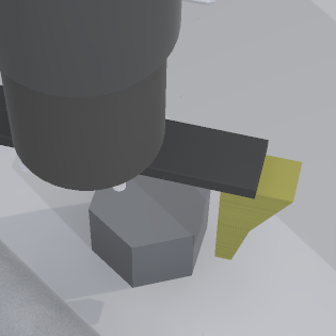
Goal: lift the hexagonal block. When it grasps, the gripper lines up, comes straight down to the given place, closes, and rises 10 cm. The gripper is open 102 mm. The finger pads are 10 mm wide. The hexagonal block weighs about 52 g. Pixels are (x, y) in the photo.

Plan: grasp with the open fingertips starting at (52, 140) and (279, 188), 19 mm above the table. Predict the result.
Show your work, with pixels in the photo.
Way in: clear.
The fingers overlap it by 14 mm from their tips.
They only catch its edge, so the first finger pushes it aside.
Answer: A finger catches its edge, and pushes it aside.
